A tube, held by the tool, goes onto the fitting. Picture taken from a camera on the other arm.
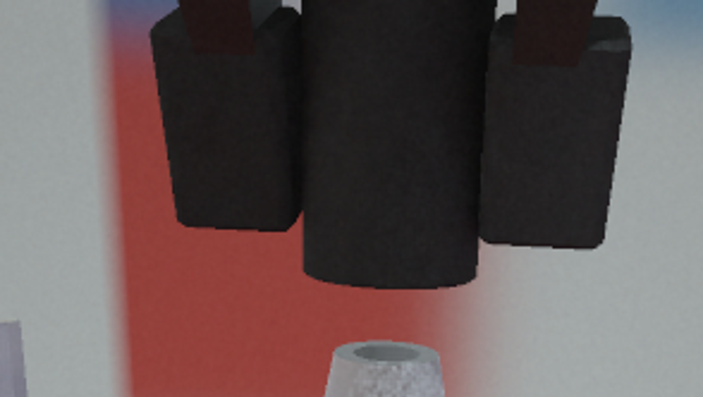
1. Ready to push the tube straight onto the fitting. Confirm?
Yes. It's lined up and straight, so push it straight on.
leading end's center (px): (389, 274)
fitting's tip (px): (386, 353)
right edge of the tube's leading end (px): (476, 277)
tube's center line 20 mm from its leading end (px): (398, 16)
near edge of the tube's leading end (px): (388, 290)
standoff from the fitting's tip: 7 mm
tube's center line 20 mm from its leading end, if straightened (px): (398, 16)
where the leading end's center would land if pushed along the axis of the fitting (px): (386, 353)
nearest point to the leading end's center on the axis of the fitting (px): (389, 274)
